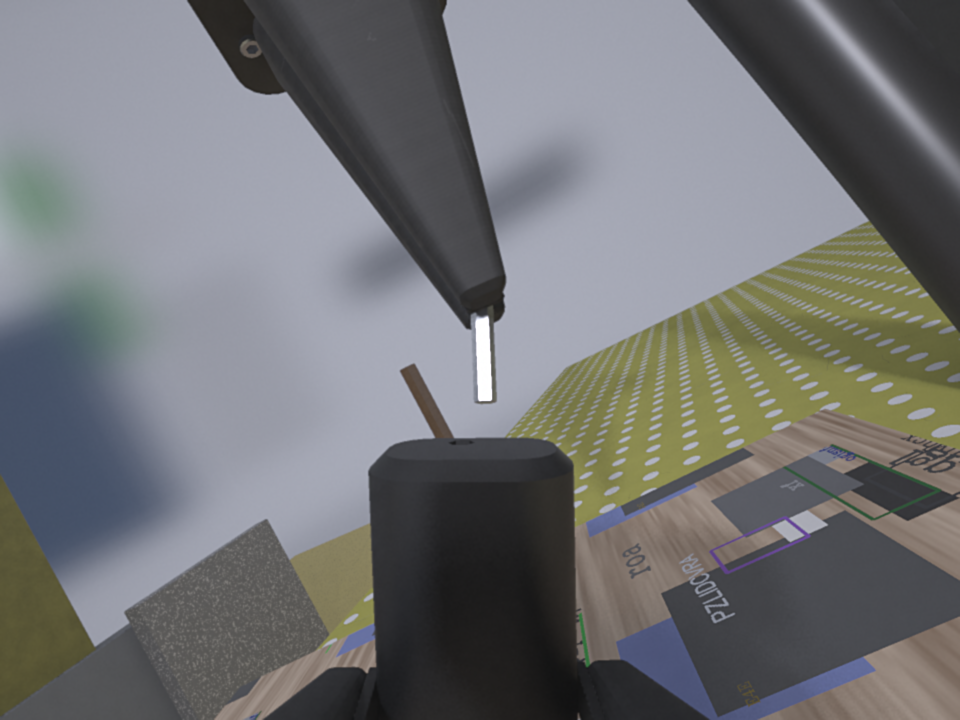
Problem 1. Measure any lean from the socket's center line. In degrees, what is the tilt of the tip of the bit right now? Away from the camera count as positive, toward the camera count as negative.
-16°
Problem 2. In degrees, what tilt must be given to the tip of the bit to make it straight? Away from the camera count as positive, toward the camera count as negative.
+16°
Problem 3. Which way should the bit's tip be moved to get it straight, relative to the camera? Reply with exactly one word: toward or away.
away
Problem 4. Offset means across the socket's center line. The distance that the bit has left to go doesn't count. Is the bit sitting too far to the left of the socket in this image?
No
